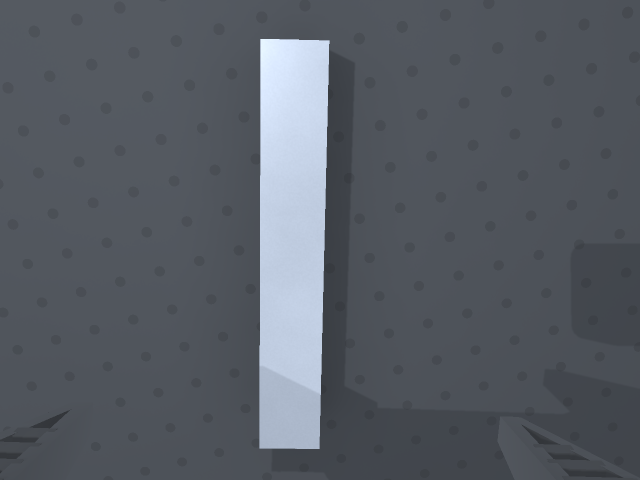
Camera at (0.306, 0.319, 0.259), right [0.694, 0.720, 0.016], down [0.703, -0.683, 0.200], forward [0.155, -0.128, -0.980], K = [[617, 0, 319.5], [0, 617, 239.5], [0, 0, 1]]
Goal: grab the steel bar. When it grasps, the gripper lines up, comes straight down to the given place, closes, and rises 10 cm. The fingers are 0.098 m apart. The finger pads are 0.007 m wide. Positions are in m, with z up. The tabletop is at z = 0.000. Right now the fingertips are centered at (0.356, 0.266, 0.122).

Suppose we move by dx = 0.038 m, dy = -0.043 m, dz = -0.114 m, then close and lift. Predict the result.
It swings in the fingers, since they grip too far from its center of mass.

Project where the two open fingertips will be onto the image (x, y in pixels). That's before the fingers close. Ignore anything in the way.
(181, 412) and (404, 420)
